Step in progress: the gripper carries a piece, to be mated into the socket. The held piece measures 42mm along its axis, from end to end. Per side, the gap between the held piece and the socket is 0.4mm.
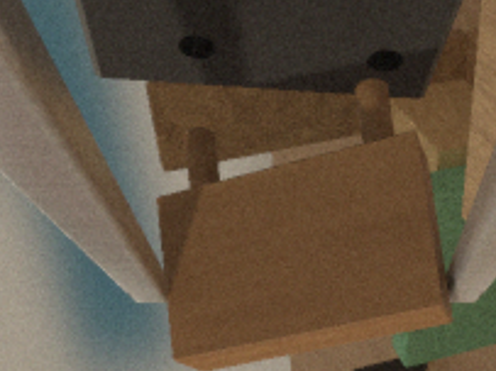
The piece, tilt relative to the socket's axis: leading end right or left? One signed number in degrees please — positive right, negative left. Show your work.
Leading end at (282, 109)
30 mm back along its center line: (303, 272)
If it were straight, that would be at (281, 272)
The difference has a component of 22.3 px right
At about 5.9 px/mm, that's 22.3 / 5.9 = 3.8 mm
Its back end leans asin(3.8 / 30) = 7° that way, so its leading end points left
So: -7
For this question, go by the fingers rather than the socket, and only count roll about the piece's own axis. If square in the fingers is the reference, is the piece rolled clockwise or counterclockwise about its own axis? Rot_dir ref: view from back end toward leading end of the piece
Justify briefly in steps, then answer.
Across its leading end, its midline runs from (185, 136) to (386, 81)
Square in the fingers, that would run from (175, 122) to (388, 97)
So it's rolled about 17° counterclockwise
So: counterclockwise
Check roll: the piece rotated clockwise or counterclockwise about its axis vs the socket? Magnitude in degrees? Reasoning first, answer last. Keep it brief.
Across its leading end, its midline runs from (185, 136) to (386, 81)
Matched to the socket, that would run from (174, 115) to (386, 104)
So it's rolled about 23° counterclockwise
So: 23° counterclockwise
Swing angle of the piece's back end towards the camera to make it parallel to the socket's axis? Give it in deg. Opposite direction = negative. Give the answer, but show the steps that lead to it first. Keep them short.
If it were straight, the piece would be seen about 59° from end-on
It's seen about 60° from end-on
Its back end leans 60 - 59 = 1° farther from the camera, so its leading end points closer to the camera
So: +1
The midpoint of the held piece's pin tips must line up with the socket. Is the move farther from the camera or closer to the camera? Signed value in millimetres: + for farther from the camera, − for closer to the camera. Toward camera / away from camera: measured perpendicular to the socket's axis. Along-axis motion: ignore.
-5.3
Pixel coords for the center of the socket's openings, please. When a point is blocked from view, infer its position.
(292, 54)
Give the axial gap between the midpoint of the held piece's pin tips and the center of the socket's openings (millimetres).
7.3
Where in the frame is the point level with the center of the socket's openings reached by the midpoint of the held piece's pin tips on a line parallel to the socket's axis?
(282, 72)
